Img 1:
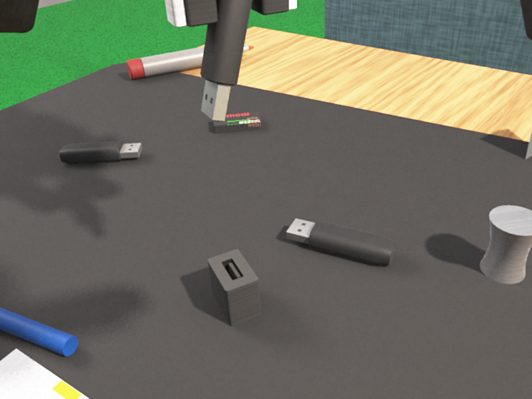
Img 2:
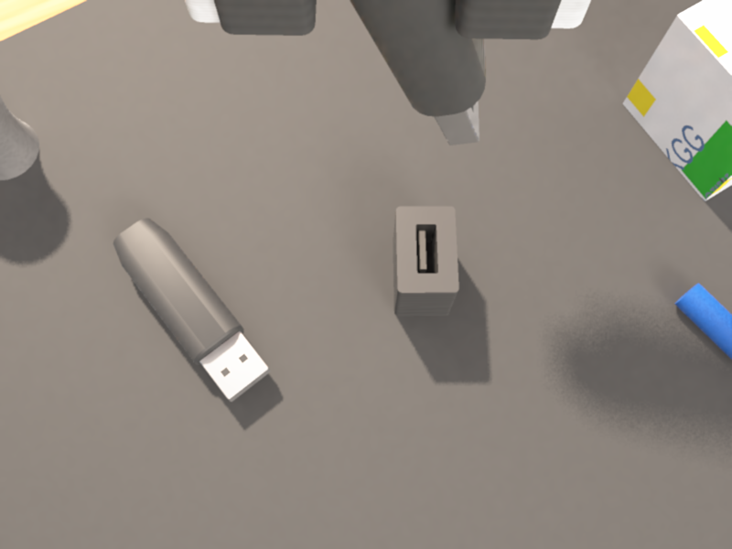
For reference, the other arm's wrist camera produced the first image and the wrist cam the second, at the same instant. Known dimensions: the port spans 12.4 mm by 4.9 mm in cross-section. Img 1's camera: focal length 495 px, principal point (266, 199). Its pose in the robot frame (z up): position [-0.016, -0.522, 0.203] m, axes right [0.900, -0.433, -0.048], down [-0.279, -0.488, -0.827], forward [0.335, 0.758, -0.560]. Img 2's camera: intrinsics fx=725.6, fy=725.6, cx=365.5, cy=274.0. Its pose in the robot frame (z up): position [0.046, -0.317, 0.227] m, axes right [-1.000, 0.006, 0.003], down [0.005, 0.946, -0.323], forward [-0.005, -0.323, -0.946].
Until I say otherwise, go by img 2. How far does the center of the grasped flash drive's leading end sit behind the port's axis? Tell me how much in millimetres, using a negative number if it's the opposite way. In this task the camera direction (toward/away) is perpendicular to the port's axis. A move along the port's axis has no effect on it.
-3
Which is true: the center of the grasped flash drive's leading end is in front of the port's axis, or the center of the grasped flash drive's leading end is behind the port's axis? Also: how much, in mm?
In front, 3 mm
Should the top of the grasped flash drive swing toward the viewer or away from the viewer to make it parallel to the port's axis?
Away
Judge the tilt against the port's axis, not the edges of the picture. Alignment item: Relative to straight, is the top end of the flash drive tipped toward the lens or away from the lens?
The top end is tipped 10.1° toward the lens.
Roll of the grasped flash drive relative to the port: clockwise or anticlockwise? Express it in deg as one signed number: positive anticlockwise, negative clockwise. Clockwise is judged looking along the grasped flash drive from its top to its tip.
-1.5
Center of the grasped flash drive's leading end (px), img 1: (212, 116)
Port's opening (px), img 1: (232, 269)
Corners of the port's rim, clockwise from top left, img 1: (220, 262), (232, 258), (243, 276), (232, 280)
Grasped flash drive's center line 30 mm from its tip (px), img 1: (227, 23)
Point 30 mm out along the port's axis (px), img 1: (225, 208)
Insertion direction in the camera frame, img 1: [0.05, 0.83, 0.56]
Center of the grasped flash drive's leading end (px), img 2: (463, 106)
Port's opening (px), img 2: (426, 248)
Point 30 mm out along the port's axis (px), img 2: (439, 193)
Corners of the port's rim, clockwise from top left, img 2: (415, 224), (436, 223), (438, 273), (417, 273)
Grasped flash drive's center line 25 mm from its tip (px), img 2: (422, 13)
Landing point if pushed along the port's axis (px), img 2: (426, 260)
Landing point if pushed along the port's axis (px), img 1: (229, 264)
